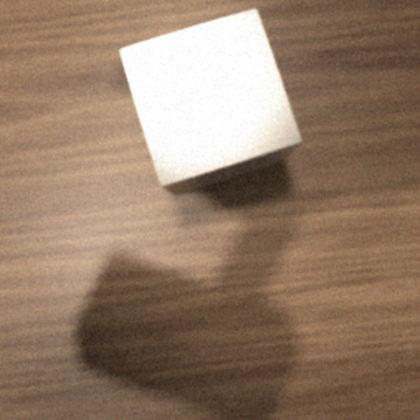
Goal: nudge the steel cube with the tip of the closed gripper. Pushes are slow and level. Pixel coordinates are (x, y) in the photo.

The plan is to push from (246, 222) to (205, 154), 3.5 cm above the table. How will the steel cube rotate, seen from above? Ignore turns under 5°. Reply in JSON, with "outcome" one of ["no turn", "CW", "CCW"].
{"outcome": "CW"}
